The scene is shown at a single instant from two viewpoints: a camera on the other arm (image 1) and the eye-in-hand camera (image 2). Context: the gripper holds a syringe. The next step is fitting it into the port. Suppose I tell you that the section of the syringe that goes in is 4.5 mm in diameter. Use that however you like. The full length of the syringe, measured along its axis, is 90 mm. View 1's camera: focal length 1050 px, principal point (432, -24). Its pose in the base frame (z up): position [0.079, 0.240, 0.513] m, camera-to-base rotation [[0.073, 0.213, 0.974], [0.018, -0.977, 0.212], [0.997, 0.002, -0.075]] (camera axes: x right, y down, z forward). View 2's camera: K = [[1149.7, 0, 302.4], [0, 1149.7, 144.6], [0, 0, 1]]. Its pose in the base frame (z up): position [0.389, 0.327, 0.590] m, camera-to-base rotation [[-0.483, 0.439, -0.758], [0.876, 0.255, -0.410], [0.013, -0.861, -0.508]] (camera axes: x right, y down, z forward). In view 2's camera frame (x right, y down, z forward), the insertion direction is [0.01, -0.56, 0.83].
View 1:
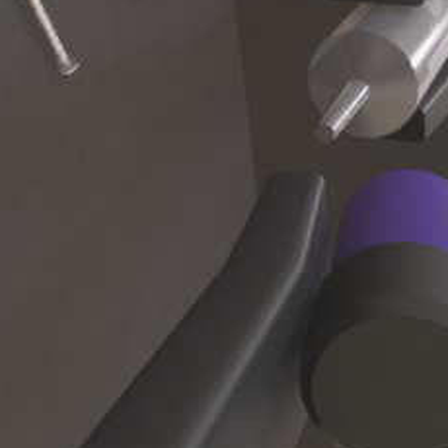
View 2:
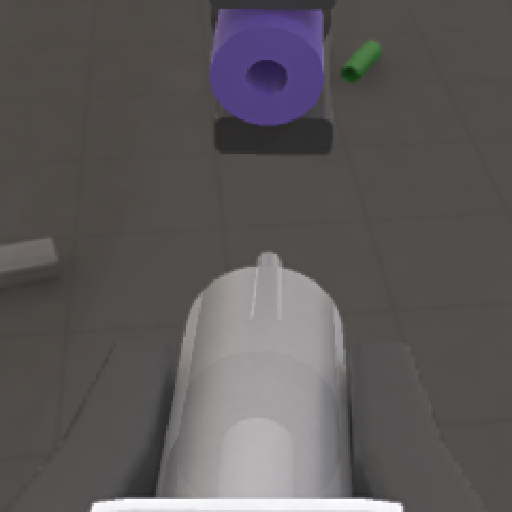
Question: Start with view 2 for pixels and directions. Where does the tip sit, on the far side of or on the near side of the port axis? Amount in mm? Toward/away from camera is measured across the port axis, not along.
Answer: far side, 15 mm

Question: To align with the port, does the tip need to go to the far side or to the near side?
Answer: near side

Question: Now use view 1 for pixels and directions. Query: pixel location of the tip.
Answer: (324, 133)

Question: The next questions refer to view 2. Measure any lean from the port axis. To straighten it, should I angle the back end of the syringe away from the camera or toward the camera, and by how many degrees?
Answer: Away from the camera, 13 degrees

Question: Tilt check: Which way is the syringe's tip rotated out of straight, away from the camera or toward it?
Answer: The tip is rotated 13° away from the camera.

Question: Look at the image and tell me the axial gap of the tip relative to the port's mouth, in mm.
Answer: 32 mm

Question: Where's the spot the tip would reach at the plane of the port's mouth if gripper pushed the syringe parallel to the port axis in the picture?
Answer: (274, 150)

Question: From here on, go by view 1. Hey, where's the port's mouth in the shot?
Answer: (408, 232)

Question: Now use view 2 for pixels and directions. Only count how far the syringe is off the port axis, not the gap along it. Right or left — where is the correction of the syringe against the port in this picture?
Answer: Left

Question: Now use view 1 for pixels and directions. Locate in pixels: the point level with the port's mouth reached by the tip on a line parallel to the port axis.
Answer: (301, 226)

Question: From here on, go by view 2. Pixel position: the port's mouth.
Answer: (267, 77)

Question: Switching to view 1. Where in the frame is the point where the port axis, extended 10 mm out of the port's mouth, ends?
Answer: (410, 199)

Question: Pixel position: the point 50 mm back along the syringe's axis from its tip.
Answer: (399, 37)

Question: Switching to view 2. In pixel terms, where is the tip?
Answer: (268, 262)

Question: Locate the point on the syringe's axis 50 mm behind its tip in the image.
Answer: (257, 455)

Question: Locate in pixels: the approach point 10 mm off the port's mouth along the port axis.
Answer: (265, 108)
